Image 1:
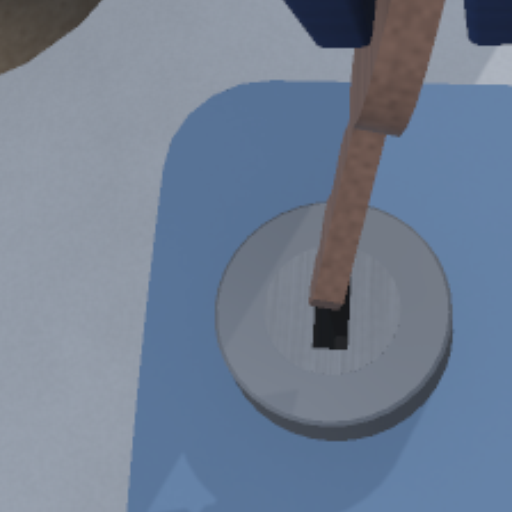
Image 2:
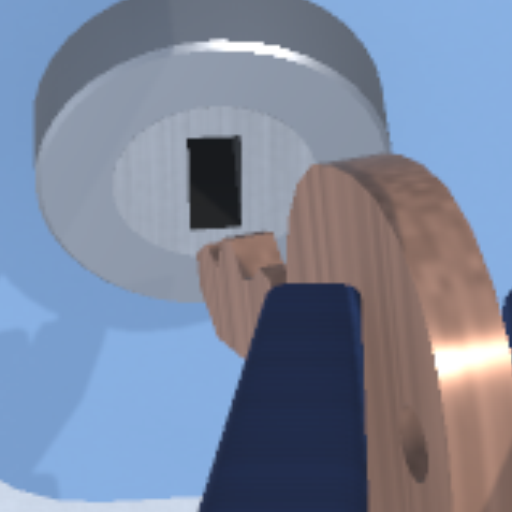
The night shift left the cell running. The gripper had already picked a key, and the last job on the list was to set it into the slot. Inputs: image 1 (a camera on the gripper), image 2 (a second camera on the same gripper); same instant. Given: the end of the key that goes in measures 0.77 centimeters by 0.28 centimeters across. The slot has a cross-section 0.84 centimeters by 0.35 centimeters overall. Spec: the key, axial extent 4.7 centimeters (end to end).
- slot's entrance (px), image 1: [332, 309]
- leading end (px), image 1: [323, 300]
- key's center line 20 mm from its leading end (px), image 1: [366, 121]
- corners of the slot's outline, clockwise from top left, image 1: [316, 269], [351, 270], [347, 349], [312, 348]
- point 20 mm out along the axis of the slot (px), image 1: [311, 231]
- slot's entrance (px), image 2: [214, 183]
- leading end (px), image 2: [218, 266]
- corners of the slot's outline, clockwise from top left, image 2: [187, 137], [240, 135], [241, 227], [189, 229]
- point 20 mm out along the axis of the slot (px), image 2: [234, 408]
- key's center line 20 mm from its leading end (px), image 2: [313, 336]
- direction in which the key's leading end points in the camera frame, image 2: [-0.29, -0.26, 0.92]
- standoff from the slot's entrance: 6 mm
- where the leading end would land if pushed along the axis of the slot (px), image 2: [212, 198]
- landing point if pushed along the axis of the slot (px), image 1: [329, 321]
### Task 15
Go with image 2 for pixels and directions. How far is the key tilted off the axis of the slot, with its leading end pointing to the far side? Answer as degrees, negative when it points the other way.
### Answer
32.0
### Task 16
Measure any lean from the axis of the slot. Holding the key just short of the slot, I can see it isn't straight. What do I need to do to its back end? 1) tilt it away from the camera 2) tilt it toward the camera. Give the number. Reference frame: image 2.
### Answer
1
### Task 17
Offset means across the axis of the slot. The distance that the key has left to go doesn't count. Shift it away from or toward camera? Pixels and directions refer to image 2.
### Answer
Toward
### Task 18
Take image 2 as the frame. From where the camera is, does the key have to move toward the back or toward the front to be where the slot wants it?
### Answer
front
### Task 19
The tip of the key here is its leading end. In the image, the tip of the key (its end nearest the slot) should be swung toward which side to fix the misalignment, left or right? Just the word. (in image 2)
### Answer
right
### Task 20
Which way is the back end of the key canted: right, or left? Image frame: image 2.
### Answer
It's canted right.
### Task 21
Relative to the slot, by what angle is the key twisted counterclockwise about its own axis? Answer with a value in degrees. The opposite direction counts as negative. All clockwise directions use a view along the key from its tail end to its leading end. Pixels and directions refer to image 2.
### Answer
0.0
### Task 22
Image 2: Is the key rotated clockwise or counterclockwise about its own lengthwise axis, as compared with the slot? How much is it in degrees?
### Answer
0.0°
